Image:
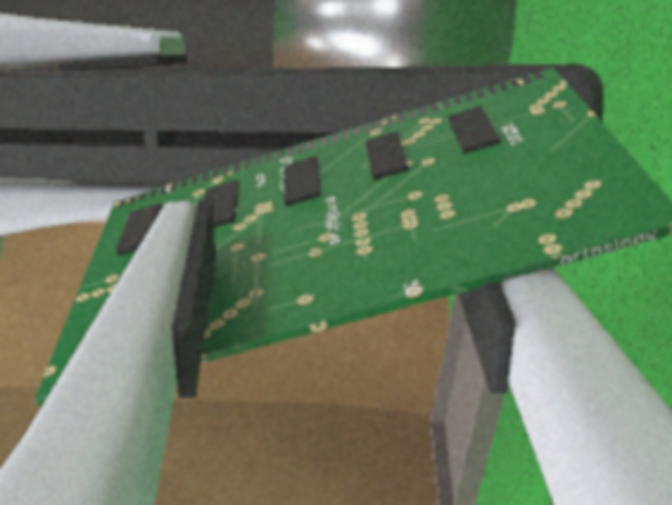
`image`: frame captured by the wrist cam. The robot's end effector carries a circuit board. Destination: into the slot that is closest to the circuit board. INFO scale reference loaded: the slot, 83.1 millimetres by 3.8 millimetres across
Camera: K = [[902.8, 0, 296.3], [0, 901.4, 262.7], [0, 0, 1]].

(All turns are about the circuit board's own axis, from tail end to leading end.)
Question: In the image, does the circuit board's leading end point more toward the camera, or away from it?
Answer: Away

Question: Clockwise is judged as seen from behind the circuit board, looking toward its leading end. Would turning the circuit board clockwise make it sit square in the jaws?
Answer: Yes

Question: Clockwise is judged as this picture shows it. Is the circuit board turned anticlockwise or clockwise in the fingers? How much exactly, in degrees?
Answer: Anticlockwise, 17 degrees

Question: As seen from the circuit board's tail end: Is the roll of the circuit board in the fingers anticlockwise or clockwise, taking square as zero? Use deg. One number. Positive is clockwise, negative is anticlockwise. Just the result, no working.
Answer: -17

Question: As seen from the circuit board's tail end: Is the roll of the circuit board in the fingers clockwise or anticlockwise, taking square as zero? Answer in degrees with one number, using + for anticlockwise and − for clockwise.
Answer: 17
